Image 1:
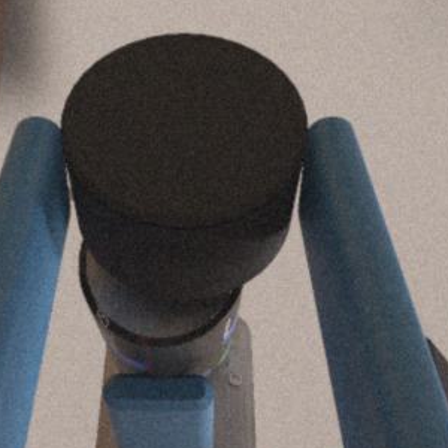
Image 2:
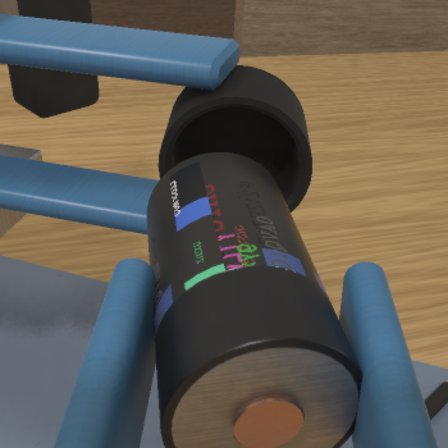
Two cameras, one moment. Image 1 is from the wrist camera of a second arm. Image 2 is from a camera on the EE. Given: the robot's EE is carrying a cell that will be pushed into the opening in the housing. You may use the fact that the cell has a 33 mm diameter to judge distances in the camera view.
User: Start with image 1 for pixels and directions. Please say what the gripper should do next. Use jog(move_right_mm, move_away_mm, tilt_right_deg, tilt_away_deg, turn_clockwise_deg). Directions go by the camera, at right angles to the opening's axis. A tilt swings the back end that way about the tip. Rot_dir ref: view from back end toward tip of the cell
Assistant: jog(4.5, 4.1, -1, -11, 0)
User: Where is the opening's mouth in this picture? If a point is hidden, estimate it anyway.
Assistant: (184, 198)
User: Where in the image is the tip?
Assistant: (162, 258)
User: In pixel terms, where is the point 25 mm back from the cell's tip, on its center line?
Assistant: (166, 294)
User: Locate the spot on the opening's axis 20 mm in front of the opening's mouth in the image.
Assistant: (184, 253)
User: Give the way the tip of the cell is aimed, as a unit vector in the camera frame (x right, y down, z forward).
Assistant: [-0.01, -0.56, -0.83]
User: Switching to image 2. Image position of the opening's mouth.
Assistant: (235, 169)
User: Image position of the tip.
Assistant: (215, 212)
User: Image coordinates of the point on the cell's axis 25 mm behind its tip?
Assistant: (231, 276)
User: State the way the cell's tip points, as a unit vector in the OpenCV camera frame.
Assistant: [-0.18, -0.50, 0.84]
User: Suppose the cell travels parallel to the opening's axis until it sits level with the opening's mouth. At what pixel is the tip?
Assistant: (218, 183)
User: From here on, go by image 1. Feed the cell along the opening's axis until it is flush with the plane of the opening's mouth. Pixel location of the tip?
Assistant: (160, 218)
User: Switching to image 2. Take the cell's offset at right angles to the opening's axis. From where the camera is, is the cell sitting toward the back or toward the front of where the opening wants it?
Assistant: back
